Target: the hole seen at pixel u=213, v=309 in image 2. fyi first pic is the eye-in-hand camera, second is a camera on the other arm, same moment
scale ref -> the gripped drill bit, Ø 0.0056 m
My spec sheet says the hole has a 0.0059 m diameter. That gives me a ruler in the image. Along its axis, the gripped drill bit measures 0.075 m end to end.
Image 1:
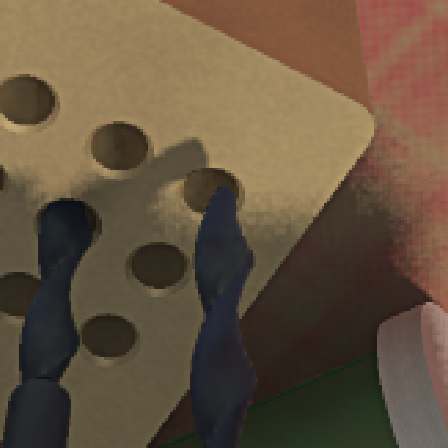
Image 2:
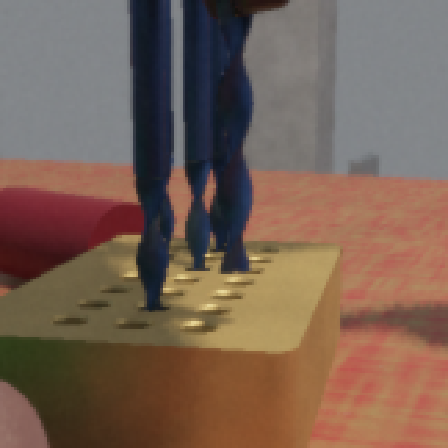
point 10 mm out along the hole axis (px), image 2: (213, 253)
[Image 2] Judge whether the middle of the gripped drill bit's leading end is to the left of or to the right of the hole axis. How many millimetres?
right, 3.6 mm
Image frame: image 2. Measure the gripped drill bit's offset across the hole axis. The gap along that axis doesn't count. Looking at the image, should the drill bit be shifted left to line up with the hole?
Yes
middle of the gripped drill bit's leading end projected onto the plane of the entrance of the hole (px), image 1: (225, 148)
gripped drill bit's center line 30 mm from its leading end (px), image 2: (235, 78)
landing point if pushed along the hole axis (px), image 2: (235, 326)
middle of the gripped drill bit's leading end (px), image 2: (235, 271)
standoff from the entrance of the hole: 9.2 mm
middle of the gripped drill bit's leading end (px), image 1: (224, 209)
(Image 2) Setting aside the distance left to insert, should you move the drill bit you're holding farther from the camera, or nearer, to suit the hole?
Farther
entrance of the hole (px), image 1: (118, 150)
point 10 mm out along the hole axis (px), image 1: (111, 217)
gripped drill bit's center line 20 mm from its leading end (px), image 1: (223, 372)
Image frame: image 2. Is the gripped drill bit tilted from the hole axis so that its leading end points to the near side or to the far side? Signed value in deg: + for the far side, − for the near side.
0
